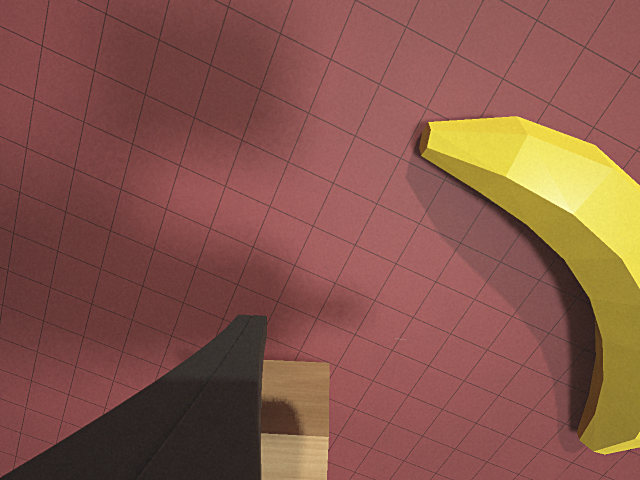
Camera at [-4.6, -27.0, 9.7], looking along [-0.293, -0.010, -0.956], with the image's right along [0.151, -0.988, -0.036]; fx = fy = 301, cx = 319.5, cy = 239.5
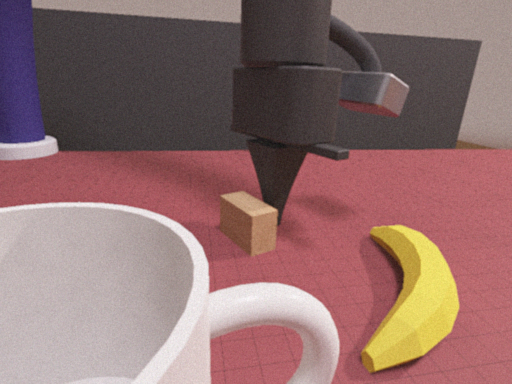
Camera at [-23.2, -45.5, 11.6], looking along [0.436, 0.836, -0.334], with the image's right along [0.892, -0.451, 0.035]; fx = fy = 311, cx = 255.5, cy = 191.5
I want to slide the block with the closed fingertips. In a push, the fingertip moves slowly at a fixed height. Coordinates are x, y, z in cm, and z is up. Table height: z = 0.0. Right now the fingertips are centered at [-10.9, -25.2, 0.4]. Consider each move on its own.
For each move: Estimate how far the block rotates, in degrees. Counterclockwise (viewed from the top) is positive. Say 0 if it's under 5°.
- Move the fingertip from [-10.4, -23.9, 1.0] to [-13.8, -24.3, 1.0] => 31
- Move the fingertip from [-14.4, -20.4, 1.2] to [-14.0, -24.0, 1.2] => 0
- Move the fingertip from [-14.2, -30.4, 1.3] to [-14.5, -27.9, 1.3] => -6
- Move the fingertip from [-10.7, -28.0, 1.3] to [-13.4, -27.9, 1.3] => -28
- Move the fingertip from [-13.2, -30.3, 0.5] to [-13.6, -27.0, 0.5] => 0
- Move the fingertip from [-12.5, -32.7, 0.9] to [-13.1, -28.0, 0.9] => 0
